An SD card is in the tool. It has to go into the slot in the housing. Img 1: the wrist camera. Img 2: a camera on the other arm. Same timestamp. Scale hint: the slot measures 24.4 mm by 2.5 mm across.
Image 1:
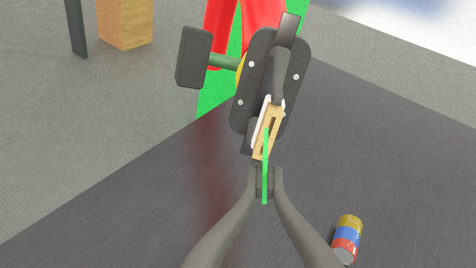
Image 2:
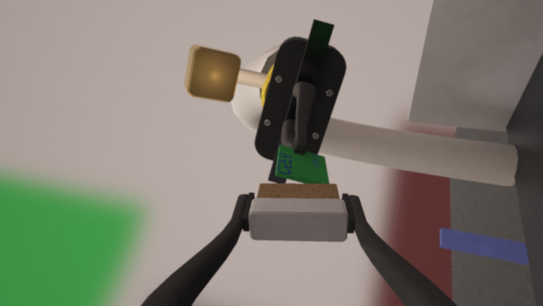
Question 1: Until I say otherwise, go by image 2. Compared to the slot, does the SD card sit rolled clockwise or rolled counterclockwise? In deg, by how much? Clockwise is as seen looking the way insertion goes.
Counterclockwise, 16.2 degrees
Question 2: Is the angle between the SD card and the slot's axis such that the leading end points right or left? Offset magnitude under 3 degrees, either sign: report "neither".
neither
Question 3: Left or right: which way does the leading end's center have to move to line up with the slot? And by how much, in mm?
Left, 2 mm
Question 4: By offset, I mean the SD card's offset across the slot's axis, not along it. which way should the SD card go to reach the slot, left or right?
left
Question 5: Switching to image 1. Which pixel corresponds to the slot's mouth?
(267, 136)
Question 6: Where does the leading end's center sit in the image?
(266, 148)
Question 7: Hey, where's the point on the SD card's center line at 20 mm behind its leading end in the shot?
(265, 167)
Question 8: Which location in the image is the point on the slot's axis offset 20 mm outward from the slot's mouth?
(266, 152)
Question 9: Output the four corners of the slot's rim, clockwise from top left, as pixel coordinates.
(271, 116), (276, 117), (262, 155), (258, 154)
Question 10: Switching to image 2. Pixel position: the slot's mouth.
(297, 193)
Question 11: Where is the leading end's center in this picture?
(302, 180)
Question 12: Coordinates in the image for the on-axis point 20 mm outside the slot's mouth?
(297, 171)
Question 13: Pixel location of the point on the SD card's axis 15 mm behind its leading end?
(302, 166)
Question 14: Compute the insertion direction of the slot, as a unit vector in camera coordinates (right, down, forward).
[-0.07, 0.39, -0.92]
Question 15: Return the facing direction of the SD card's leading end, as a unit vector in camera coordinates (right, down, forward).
[-0.07, 0.39, -0.92]
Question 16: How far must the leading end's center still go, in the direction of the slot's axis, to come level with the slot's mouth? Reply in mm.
11 mm
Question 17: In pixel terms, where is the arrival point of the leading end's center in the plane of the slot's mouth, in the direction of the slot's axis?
(302, 193)
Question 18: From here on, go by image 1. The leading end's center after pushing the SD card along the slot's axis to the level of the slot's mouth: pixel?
(266, 139)
